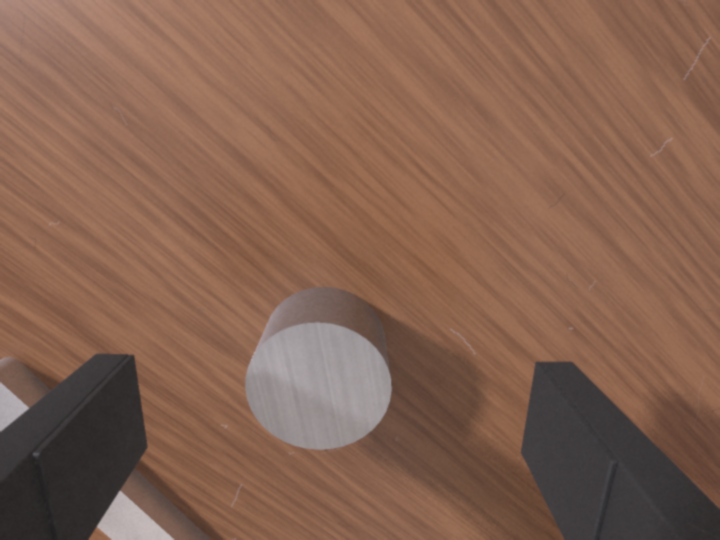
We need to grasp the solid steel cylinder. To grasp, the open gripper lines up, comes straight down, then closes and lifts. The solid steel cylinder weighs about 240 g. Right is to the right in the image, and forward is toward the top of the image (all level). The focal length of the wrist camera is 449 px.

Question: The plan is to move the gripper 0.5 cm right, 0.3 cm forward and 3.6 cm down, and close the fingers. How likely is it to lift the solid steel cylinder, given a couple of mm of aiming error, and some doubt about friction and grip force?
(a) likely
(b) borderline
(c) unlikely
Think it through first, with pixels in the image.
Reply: Open fingertips: (213, 320) and (501, 325)
Their height above the table: 1.0 cm
Way in: clear.
The fingers overlap it by 1.7 cm from their tips.
Width at the pads: 3.8 cm
Once gripped, the pads press on it about 5° from head-on.
Weight: about 240 g
Center of mass: (322, 364), 1.1 cm horizontally from the middle of where it's gripped
The pads can hold that.
Answer: a

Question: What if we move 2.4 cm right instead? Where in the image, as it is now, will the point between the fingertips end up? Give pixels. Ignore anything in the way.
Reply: (445, 404)

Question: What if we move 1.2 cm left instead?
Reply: (283, 405)

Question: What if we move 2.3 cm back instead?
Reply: (337, 488)

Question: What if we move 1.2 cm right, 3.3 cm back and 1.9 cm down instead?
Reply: (382, 466)
